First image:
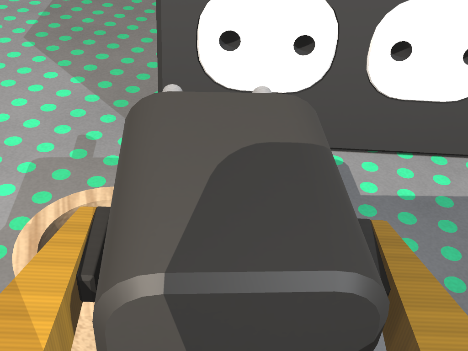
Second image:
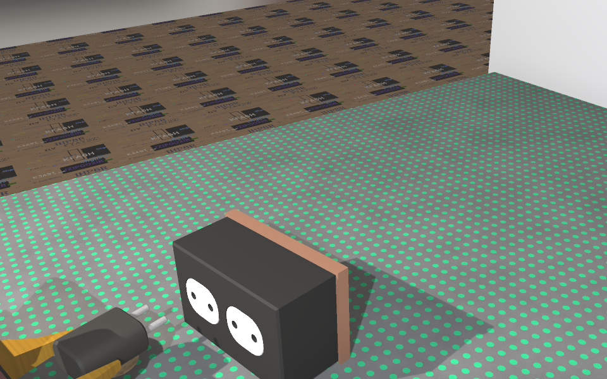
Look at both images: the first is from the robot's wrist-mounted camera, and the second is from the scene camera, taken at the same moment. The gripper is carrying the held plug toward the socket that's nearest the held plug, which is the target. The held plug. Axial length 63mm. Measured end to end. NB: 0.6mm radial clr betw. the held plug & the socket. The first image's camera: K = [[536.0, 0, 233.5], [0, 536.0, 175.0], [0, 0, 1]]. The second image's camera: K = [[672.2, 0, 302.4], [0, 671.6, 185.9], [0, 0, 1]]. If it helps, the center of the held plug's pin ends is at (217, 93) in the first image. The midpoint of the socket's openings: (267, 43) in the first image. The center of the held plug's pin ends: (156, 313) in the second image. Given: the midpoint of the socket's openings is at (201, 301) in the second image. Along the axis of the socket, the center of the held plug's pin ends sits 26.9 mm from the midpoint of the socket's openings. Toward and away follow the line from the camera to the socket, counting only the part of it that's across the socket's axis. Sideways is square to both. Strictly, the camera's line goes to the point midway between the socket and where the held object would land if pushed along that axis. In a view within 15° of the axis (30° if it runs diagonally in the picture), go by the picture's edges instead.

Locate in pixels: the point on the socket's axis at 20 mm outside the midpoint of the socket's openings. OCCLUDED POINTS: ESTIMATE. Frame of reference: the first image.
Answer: (271, 79)

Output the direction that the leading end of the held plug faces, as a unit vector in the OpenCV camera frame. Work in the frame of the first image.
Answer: [-0.07, -0.60, 0.79]

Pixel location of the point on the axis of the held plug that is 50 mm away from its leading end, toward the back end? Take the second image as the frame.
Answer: (87, 353)

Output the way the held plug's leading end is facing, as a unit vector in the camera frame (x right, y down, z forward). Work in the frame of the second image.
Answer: [0.68, -0.36, 0.64]

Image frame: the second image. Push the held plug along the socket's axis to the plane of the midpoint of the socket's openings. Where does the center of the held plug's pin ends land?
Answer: (191, 294)

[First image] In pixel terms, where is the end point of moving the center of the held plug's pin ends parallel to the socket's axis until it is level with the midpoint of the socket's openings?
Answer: (219, 42)

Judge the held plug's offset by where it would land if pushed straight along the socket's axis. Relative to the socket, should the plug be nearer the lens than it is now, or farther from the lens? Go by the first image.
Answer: Farther

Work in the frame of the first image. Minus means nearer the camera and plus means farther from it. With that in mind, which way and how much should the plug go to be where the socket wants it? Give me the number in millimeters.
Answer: +1 mm
